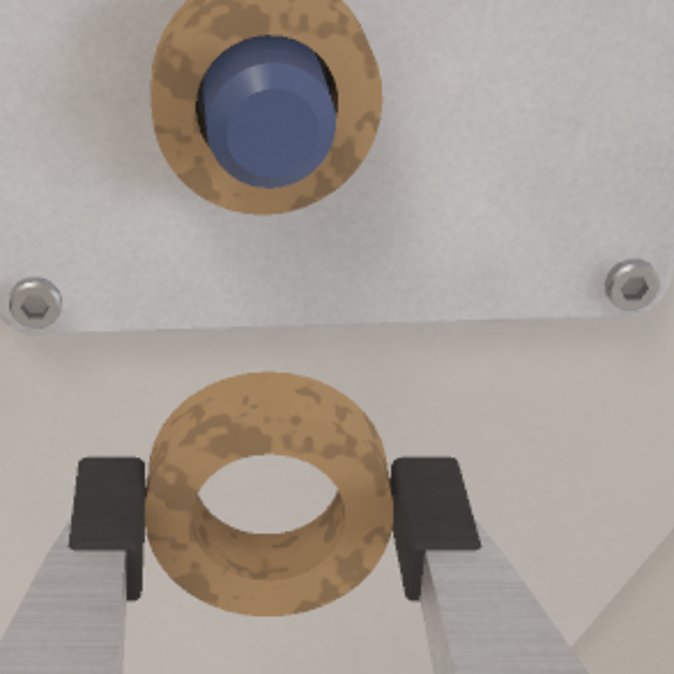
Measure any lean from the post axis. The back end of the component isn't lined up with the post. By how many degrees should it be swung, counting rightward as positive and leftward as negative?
+3°
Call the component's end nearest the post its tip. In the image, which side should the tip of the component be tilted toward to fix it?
Left
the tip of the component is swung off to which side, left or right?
right
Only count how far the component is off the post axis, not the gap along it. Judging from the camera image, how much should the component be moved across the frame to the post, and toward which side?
6 mm toward the right
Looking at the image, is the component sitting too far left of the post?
Yes
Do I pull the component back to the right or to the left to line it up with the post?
right
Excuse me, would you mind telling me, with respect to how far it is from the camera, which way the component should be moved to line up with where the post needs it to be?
Nearer the camera
